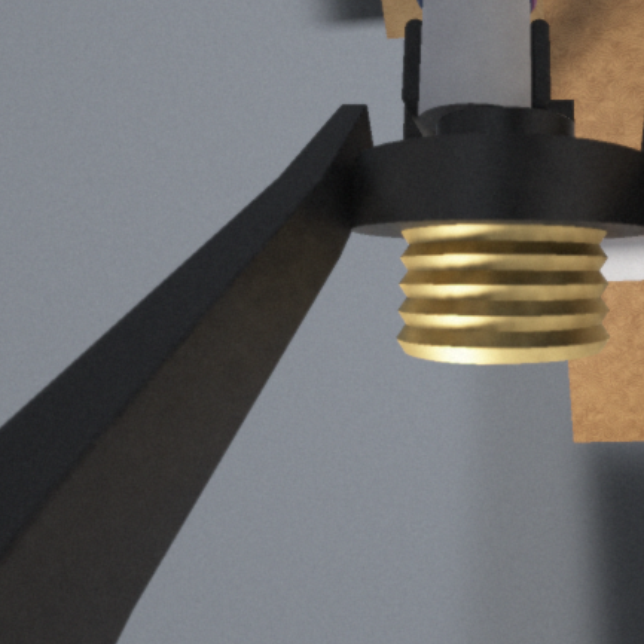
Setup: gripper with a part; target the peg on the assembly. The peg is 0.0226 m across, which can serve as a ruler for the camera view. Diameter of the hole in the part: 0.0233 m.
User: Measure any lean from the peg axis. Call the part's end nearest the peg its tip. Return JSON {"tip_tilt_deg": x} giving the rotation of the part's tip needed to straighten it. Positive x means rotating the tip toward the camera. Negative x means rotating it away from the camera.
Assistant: {"tip_tilt_deg": -3}
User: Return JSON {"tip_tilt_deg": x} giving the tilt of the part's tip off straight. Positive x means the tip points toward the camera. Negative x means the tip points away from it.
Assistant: {"tip_tilt_deg": 3}
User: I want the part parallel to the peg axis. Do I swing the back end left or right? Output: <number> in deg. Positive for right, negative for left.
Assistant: 0
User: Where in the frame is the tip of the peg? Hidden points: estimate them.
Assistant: (475,121)
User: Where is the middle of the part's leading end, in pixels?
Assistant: (506,125)
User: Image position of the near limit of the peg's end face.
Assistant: (473,102)
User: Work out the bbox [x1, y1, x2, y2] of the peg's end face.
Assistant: [418, 103, 530, 137]
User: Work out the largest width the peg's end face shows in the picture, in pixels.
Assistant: 112 px
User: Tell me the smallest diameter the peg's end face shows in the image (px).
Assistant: 34 px
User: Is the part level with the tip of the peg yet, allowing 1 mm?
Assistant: Yes
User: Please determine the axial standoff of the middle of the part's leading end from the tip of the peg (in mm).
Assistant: 0.8 mm
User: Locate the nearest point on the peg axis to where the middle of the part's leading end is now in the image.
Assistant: (475,125)
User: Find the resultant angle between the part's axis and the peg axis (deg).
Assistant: 3°
